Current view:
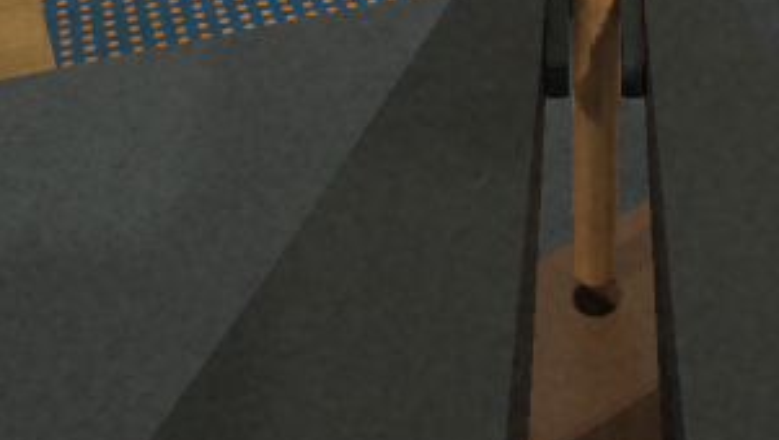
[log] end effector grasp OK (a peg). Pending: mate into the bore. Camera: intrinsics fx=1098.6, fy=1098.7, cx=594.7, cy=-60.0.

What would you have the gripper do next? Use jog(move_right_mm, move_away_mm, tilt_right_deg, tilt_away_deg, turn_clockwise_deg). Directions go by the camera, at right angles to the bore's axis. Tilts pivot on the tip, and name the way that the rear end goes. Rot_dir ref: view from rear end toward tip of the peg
jog(-0.1, -2.2, -4, 0, 0)
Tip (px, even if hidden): (595, 272)
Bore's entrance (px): (596, 295)
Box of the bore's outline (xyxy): [572, 277, 620, 315]
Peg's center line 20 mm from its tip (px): (595, 145)
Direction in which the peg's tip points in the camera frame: [0.00, 0.86, 0.51]
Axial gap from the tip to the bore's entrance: 1.4 mm
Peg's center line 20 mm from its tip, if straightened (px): (581, 145)
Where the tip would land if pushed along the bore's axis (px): (596, 281)
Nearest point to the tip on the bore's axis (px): (595, 287)
